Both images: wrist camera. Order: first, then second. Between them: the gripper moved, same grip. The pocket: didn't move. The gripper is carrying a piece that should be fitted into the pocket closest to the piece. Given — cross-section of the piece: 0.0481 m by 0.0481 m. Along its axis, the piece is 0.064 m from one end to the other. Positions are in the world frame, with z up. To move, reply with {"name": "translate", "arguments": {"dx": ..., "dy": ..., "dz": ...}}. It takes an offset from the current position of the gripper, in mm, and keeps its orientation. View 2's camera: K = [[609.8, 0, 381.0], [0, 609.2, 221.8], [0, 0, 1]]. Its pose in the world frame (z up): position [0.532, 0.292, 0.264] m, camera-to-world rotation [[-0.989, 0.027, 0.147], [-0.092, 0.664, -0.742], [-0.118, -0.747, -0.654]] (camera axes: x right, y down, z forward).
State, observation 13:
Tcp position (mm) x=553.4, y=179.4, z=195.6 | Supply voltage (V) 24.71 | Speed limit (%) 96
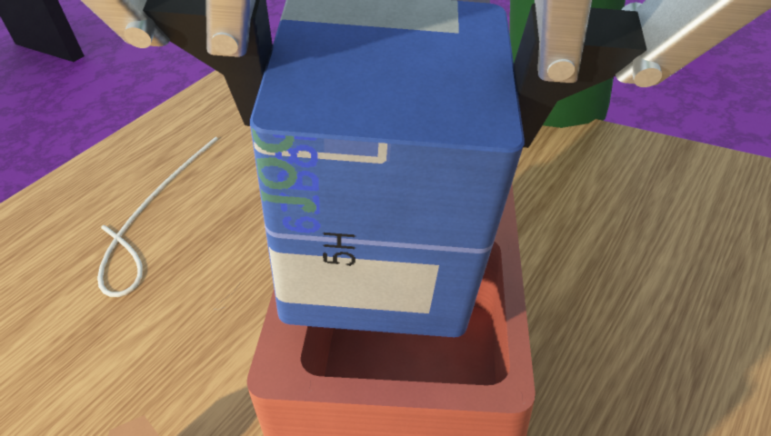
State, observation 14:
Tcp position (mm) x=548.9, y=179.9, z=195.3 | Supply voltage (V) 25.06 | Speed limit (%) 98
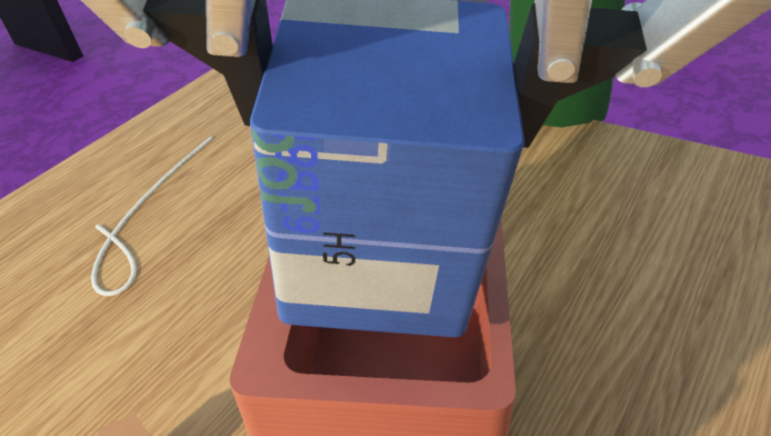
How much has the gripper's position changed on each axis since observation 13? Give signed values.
x=-4.5, y=0.5, z=-0.3
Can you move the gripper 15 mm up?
{"name": "translate", "arguments": {"dx": 0.0, "dy": 0.0, "dz": 15.0}}
